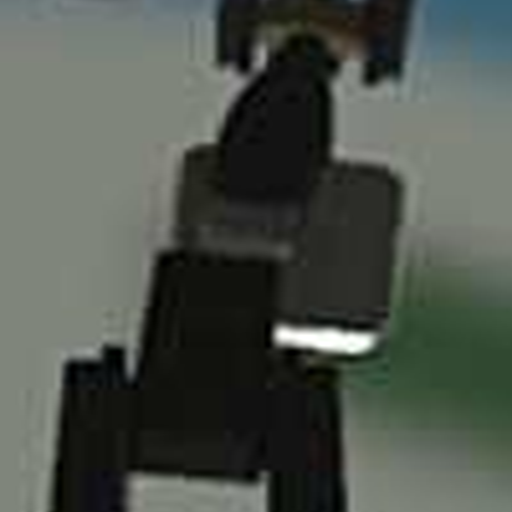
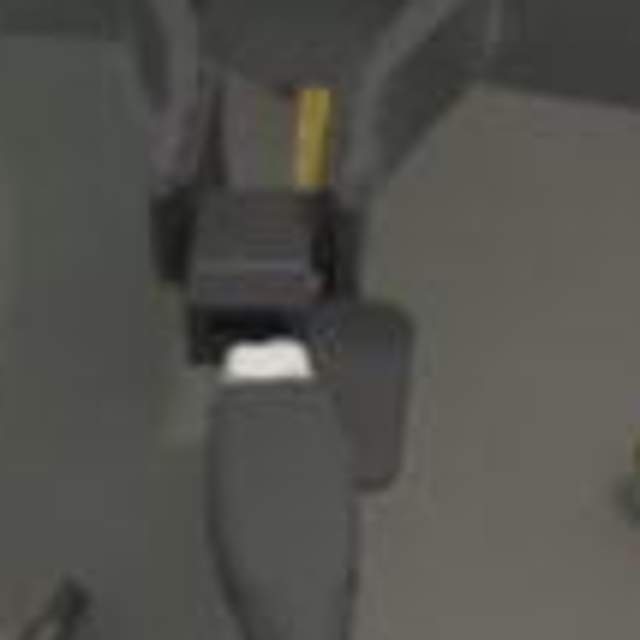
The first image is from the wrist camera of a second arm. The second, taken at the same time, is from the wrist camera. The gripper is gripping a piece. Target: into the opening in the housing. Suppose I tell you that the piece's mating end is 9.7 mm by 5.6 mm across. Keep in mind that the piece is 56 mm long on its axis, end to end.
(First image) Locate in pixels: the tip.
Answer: (242, 253)

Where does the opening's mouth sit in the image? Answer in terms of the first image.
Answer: (217, 282)

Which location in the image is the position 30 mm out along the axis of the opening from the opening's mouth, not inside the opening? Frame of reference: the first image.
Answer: (239, 119)

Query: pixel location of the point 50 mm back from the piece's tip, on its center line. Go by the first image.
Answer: (312, 25)

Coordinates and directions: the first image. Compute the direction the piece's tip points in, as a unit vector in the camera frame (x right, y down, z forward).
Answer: [-0.15, 0.67, -0.73]

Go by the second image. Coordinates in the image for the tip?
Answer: (265, 366)

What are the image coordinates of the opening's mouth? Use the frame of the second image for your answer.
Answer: (247, 336)

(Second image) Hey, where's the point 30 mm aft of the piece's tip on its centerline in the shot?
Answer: (292, 584)

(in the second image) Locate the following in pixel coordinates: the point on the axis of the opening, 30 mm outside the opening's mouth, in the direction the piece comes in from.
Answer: (229, 542)

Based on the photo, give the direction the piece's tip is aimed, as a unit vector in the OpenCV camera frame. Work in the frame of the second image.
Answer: [-0.16, -0.77, 0.62]

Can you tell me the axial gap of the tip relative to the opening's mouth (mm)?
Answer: 5.6 mm

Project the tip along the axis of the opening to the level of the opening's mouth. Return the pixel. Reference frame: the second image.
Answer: (268, 332)

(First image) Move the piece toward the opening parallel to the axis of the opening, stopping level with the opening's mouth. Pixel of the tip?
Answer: (238, 287)

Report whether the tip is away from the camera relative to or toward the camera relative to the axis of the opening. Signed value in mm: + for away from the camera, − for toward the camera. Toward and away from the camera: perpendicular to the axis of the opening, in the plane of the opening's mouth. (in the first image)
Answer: +0.4

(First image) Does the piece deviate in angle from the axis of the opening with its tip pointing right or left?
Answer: Left

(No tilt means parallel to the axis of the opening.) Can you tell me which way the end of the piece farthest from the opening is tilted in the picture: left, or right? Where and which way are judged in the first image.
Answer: Right

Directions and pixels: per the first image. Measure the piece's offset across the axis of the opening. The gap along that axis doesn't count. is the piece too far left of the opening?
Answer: no
